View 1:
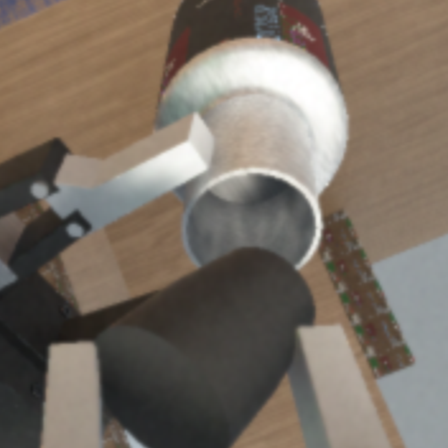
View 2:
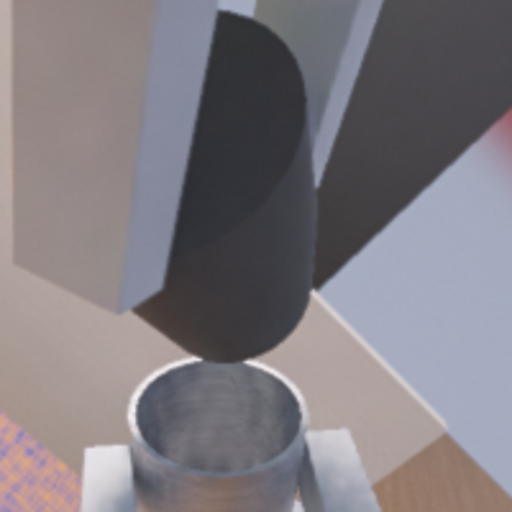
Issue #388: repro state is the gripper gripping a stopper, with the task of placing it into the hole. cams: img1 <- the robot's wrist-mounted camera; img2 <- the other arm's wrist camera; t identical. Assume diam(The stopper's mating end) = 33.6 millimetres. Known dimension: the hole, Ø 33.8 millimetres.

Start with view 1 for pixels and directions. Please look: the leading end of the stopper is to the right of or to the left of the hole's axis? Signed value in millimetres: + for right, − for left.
2.6

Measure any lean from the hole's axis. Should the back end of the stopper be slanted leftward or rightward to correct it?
It should be slanted rightward.

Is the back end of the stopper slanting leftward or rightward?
It slants leftward.
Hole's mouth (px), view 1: [250, 231]
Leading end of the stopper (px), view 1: [263, 298]
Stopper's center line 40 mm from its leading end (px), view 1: [161, 395]
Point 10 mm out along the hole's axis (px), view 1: [250, 253]
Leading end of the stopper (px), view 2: [233, 291]
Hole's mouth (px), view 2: [217, 411]
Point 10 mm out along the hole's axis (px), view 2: [219, 372]
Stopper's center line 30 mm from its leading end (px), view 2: [186, 188]
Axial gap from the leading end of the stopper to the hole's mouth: 26.8 mm
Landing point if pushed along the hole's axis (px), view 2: [227, 404]
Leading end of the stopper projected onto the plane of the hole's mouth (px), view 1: [260, 234]
